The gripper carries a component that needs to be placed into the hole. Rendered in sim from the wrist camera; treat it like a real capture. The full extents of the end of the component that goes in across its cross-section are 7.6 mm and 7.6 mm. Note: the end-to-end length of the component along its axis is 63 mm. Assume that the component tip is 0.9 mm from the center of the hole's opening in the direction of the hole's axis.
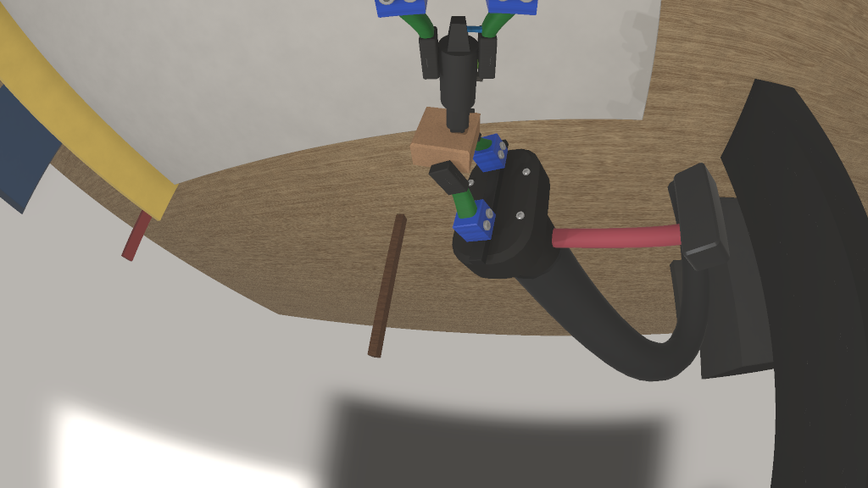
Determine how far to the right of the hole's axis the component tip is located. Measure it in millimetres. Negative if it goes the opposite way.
-1.3
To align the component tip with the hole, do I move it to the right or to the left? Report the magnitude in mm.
1.3 mm right
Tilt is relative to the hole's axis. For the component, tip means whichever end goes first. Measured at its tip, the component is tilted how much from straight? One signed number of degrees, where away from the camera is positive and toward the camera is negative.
+3°
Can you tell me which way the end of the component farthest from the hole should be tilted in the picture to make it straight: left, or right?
Left
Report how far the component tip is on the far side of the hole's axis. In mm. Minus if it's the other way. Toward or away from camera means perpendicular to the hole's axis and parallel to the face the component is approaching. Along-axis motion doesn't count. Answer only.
-0.6
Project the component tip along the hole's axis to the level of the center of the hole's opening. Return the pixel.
(457, 128)
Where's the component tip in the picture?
(457, 127)
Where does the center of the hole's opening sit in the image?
(460, 128)
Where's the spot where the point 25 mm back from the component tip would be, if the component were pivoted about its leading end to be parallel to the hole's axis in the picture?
(456, 89)
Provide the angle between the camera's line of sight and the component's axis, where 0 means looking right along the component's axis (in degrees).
43
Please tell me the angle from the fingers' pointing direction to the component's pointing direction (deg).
4
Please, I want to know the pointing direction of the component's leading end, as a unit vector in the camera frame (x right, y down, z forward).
[0.04, 0.38, 0.92]
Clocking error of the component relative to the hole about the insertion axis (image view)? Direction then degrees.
CCW 13 deg
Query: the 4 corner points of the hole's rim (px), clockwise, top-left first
(453, 121), (469, 123), (466, 134), (450, 132)
